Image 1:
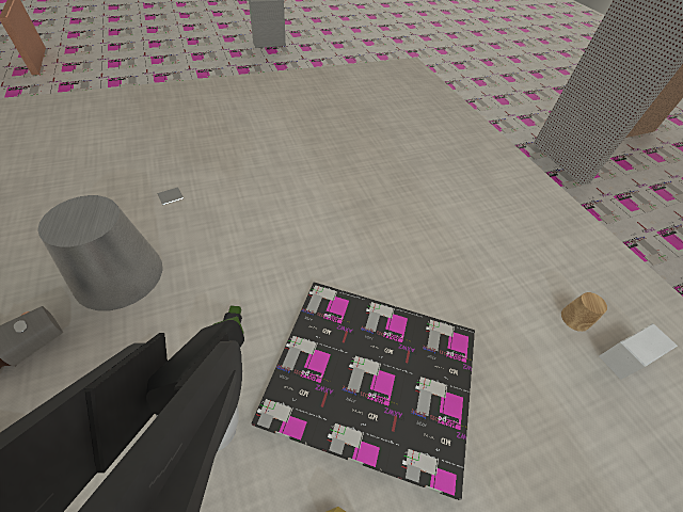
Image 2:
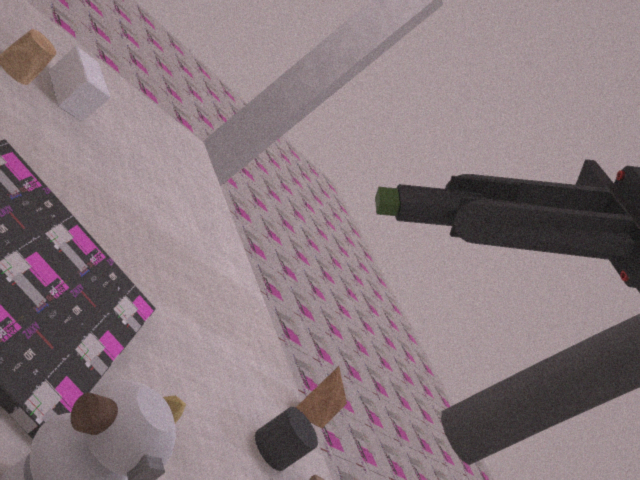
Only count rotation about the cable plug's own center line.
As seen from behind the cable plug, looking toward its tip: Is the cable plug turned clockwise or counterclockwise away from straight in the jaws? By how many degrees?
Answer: Counterclockwise, 17°

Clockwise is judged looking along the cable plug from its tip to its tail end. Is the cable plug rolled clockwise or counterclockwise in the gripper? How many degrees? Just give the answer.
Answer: Clockwise, 17°
